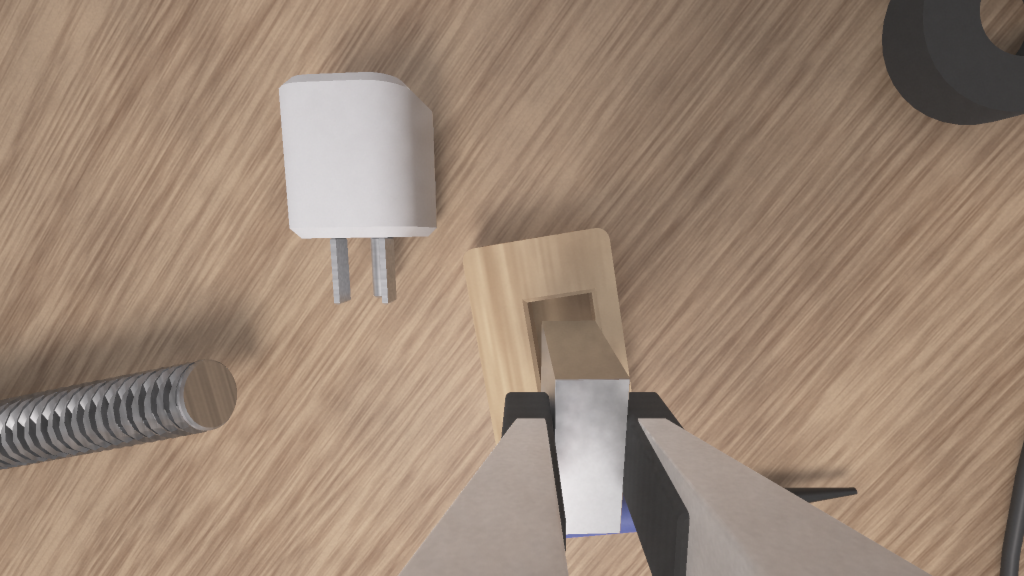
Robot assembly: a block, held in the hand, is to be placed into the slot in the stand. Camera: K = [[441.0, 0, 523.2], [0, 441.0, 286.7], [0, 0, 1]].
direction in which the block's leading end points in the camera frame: [-0.03, -0.24, 0.97]
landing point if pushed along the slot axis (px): (565, 372)
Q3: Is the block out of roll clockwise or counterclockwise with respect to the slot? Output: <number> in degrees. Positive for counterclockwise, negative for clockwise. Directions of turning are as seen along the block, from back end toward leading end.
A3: -10
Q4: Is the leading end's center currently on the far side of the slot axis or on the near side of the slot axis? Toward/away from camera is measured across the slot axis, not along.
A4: far side
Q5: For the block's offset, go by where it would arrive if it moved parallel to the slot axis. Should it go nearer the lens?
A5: Yes
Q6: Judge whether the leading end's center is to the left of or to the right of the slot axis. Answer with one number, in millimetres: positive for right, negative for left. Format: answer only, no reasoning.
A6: -1.3
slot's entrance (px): (569, 364)
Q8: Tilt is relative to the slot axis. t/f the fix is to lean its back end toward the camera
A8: true
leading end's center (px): (566, 381)
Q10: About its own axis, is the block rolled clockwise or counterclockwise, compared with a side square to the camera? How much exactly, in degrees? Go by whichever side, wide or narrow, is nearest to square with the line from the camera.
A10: clockwise, 16°
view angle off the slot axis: 17°
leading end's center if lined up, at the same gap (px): (571, 372)
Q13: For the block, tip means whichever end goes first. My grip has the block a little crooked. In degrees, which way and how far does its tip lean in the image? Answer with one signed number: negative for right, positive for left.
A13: 5°
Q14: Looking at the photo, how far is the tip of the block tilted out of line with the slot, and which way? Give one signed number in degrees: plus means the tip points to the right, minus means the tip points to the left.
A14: -5°
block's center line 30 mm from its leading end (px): (587, 452)
